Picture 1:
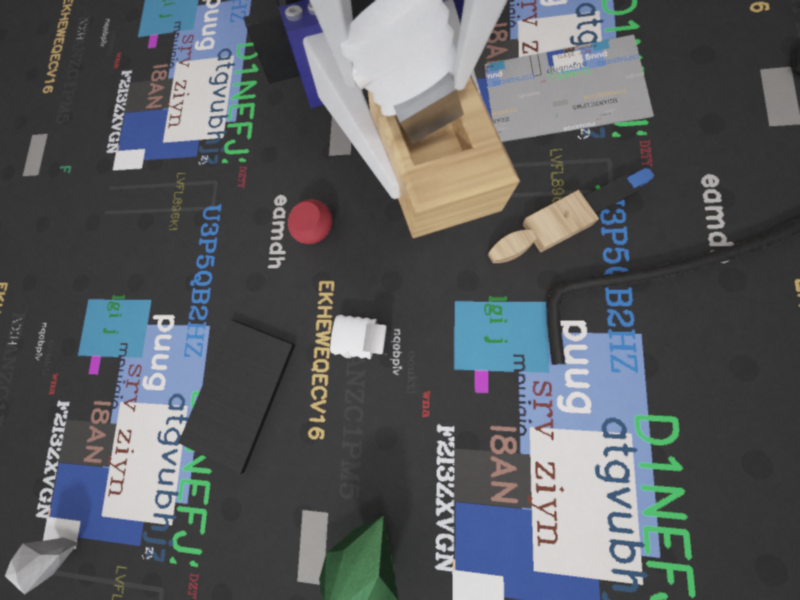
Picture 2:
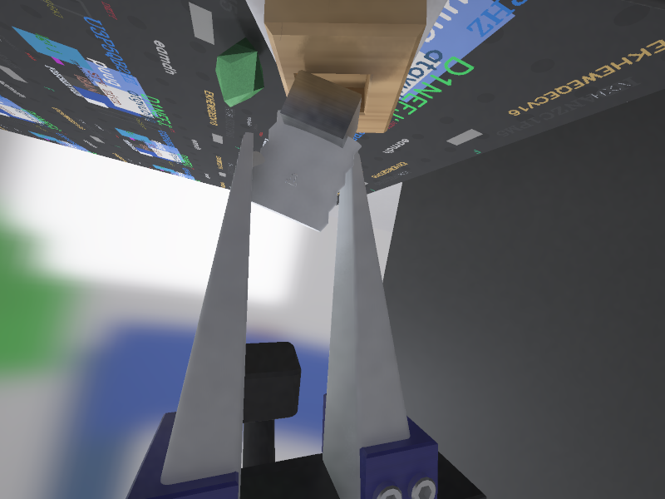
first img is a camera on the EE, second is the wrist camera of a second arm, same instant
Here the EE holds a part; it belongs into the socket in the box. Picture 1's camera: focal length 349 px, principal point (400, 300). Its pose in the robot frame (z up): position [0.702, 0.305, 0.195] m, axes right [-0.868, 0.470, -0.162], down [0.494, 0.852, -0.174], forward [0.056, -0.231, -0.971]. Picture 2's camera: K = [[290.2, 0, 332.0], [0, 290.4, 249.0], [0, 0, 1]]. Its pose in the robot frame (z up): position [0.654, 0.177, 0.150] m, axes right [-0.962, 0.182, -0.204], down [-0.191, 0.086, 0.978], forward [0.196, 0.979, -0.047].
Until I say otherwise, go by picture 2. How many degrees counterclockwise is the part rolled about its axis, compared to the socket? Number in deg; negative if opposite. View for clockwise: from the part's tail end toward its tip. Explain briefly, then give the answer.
Across its tip, its midline runs from (305, 88) to (359, 111)
Matched to the socket, that would run from (305, 88) to (359, 111)
So it's rolled about 0°
Final answer: 0
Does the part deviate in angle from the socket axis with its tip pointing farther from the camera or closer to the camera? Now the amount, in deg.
closer, 1°
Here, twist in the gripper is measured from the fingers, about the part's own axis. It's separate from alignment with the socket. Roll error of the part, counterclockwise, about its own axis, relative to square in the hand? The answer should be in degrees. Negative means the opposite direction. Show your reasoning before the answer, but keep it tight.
Across its tip, its midline runs from (305, 88) to (359, 111)
Square in the fingers, that would run from (306, 83) to (356, 115)
So it's rolled about 22° counterclockwise
Final answer: 22
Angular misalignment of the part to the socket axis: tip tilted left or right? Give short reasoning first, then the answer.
Tip at (332, 99)
30 mm back along its center line: (282, 213)
If it were straight, that would be at (328, 223)
The difference has a component of 46.8 px left
At about 4.21 px/mm, that's 46.8 / 4.21 = 11.1 mm
Its tail end leans asin(11.1 / 30) = 22° that way, so its tip points right
Final answer: right
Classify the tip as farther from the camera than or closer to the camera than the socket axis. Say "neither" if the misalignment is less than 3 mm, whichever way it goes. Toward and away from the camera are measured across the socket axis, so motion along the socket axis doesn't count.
closer
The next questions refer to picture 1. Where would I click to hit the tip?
(428, 108)
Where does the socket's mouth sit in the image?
(433, 129)
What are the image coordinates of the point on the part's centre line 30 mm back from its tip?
(386, 12)
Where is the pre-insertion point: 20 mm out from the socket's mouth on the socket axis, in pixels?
(442, 66)
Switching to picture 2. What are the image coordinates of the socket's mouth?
(333, 96)
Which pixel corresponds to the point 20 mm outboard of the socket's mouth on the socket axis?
(331, 173)
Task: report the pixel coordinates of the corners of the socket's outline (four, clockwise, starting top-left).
(296, 74), (370, 75), (363, 114), (304, 113)
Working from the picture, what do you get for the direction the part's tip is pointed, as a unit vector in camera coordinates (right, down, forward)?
[0.40, -0.92, 0.03]
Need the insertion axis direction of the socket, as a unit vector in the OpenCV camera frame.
[0.03, -1.00, 0.05]
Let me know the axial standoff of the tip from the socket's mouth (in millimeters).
3.4 mm
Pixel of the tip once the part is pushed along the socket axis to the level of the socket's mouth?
(332, 86)
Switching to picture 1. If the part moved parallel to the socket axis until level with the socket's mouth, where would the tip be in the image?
(427, 117)
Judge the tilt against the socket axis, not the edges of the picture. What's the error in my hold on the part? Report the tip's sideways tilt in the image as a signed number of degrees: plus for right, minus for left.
19°
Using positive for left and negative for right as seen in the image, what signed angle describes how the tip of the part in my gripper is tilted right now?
-19°
